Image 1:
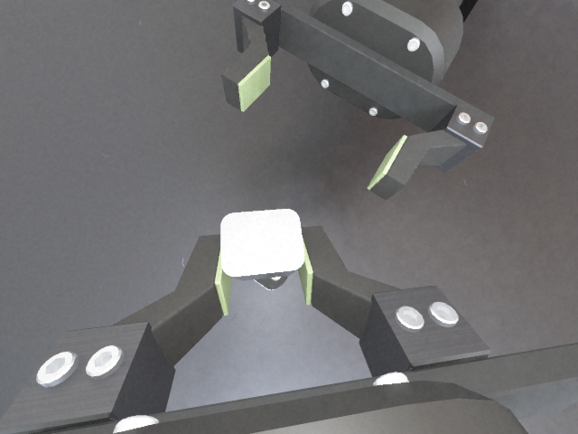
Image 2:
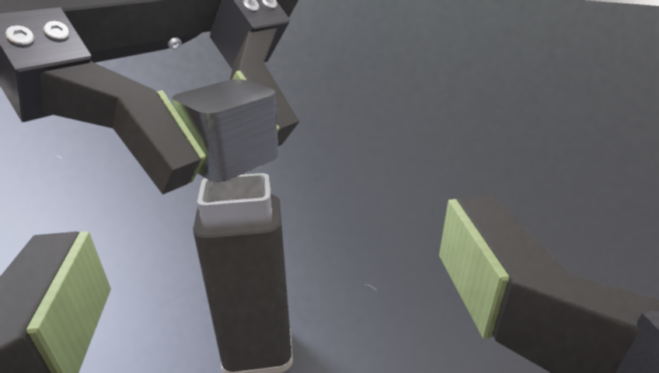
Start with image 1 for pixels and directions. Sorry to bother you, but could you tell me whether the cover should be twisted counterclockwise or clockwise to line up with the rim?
Clockwise
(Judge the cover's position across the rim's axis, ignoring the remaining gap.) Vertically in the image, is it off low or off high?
Low
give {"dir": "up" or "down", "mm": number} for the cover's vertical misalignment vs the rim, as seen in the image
{"dir": "down", "mm": 2.0}
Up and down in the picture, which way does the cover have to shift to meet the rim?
Up
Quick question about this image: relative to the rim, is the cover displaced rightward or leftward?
It's displaced leftward.
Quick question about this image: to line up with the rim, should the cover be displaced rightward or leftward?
It should be displaced rightward.
